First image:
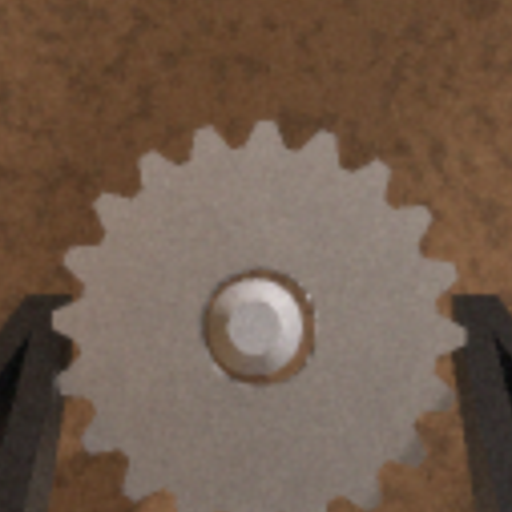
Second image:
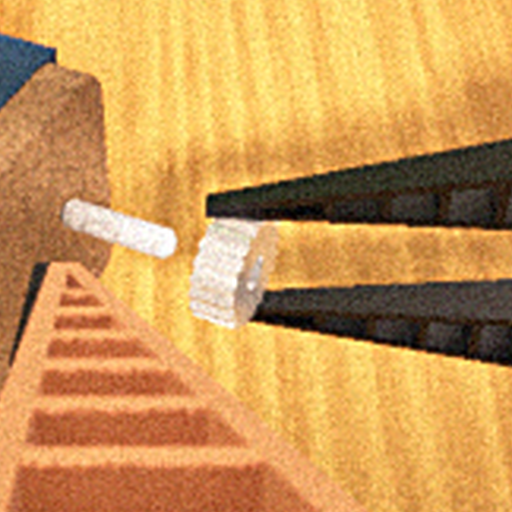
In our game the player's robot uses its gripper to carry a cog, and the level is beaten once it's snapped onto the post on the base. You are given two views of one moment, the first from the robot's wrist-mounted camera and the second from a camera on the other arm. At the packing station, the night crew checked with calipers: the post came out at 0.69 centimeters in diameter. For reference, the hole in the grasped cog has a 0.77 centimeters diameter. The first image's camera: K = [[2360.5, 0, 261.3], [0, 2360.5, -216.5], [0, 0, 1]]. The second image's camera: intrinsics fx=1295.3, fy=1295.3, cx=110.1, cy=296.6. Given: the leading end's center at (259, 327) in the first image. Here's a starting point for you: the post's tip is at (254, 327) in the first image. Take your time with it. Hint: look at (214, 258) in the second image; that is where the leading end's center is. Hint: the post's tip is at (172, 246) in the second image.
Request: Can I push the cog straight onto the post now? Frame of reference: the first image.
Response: Yes. It's lined up and straight, so push it straight on.
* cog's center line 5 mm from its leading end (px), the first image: (259, 327)
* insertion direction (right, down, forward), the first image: [0.00, 0.22, 0.98]
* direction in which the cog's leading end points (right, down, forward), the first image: [0.01, 0.22, 0.98]
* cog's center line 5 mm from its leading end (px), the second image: (235, 265)
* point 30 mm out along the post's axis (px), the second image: (299, 287)
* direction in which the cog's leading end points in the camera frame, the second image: [-0.88, -0.31, 0.36]
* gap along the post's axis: 10 mm
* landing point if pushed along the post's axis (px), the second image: (172, 244)
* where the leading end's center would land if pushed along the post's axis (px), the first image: (260, 327)

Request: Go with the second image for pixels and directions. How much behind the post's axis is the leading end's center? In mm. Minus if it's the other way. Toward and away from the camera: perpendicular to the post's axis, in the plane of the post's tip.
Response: 0

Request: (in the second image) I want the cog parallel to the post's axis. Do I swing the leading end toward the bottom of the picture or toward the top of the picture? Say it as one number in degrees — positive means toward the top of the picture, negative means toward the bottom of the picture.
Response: 0
